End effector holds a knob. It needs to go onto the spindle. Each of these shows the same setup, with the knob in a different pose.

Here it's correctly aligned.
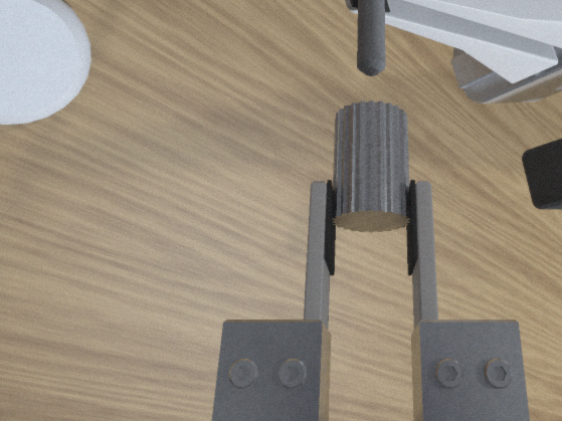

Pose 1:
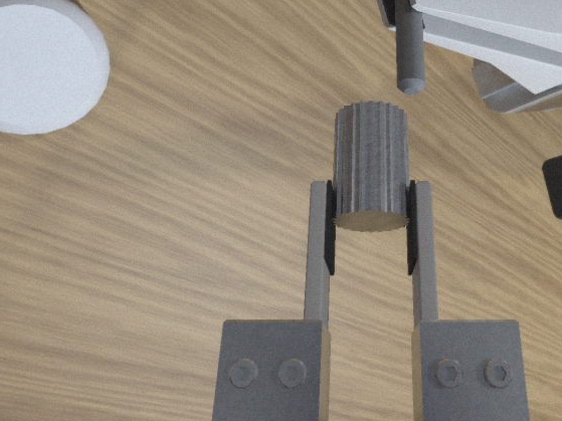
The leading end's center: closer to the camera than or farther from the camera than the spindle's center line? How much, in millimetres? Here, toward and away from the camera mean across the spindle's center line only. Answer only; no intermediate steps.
Closer, 2 mm

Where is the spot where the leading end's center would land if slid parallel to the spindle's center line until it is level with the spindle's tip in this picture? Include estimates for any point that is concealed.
(371, 88)

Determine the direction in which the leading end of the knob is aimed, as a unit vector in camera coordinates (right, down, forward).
[0.00, -0.89, 0.45]

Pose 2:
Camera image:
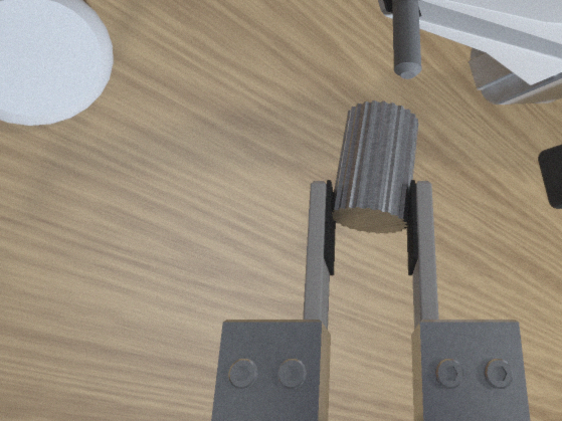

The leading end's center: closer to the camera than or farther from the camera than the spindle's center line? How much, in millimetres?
Closer, 3 mm

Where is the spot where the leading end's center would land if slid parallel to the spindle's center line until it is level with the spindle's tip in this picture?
(382, 68)

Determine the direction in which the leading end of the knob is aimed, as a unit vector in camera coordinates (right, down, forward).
[0.13, -0.87, 0.47]

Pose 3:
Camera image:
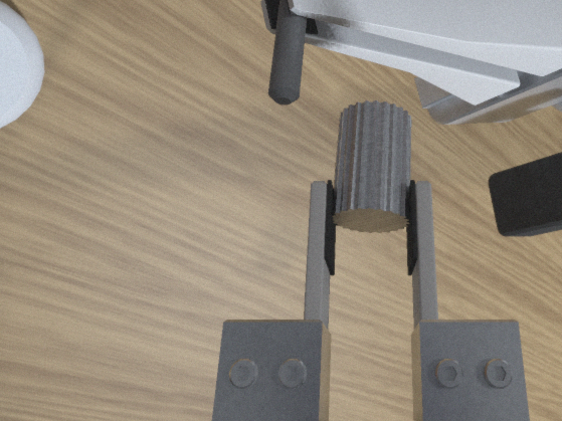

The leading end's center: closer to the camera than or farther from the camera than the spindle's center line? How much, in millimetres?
Farther, 4 mm

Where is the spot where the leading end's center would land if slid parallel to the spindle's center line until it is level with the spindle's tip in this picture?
(375, 116)

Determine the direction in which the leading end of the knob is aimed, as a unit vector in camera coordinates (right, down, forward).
[0.05, -0.88, 0.48]

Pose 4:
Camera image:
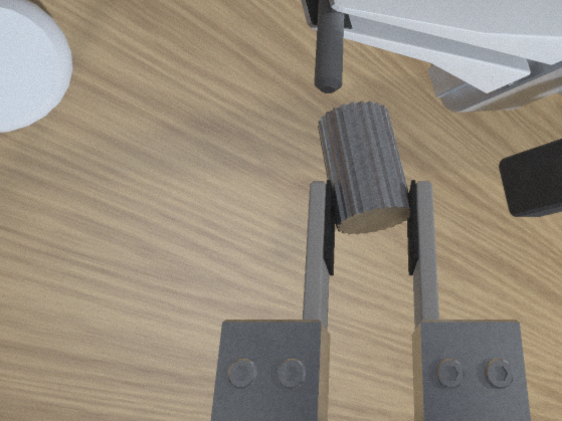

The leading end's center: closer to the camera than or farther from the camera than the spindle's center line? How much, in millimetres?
Closer, 4 mm

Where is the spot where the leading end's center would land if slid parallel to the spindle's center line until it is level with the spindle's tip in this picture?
(353, 82)

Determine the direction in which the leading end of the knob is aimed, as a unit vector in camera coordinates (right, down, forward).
[-0.21, -0.87, 0.45]

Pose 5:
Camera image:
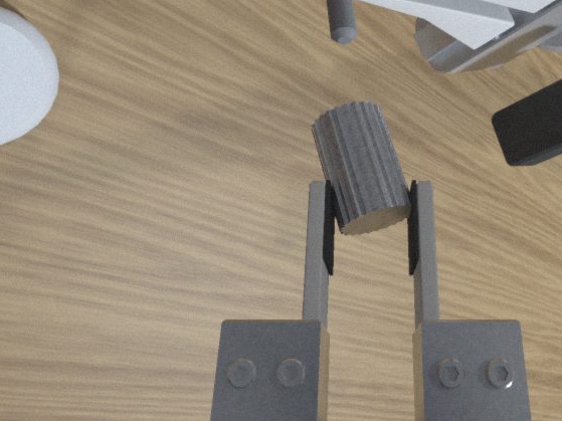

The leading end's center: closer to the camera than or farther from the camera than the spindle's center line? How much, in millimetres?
Closer, 4 mm

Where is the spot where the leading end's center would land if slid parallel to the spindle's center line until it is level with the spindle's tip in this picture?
(335, 31)

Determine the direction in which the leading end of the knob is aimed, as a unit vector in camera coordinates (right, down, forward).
[-0.29, -0.86, 0.42]

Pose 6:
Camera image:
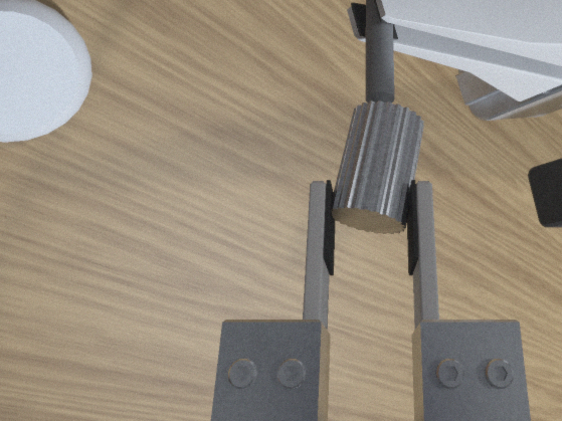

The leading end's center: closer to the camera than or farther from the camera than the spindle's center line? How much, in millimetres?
0 mm

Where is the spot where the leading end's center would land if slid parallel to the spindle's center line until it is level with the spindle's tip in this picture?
(388, 104)

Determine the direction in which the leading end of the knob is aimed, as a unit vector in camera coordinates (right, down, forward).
[0.20, -0.87, 0.44]

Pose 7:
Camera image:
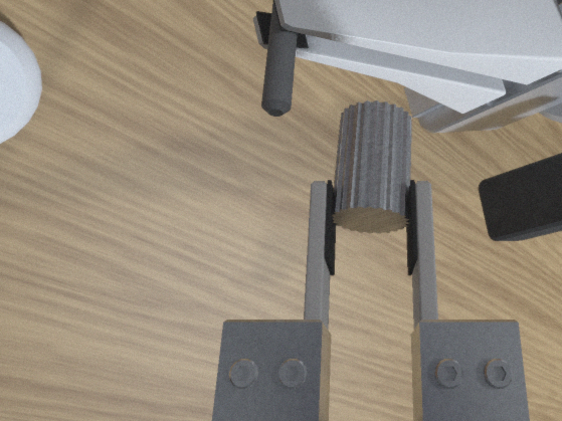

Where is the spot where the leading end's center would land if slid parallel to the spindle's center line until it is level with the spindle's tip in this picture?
(376, 113)

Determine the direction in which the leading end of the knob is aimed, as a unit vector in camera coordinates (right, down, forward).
[0.06, -0.87, 0.50]
